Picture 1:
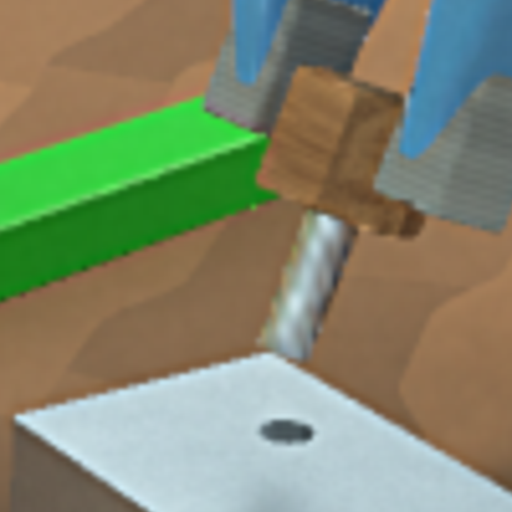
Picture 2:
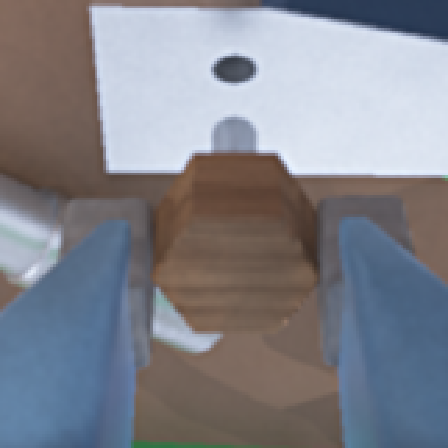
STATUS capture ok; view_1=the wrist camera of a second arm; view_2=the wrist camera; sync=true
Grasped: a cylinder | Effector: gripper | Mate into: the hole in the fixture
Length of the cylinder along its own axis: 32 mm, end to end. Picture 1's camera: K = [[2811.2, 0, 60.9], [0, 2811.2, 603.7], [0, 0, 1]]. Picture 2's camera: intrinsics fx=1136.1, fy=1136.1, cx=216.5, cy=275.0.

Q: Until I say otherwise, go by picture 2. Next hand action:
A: Swing the cylinder's back end 22° farther from the camera, pivoting on its tip. Shift the cylinder 1.3 mm closer to the camera. Then slide it straight in.
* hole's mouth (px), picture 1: (286, 431)
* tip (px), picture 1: (283, 351)
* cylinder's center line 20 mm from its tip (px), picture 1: (345, 188)
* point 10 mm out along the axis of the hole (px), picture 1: (292, 354)
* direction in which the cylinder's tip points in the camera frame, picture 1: [-0.33, 0.91, 0.26]
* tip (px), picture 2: (234, 135)
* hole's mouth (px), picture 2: (234, 69)
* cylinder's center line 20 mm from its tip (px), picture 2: (235, 221)
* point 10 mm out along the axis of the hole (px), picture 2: (235, 126)
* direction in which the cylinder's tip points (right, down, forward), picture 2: [0.01, -0.63, 0.78]
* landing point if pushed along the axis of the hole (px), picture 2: (234, 75)
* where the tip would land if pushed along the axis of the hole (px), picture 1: (277, 434)
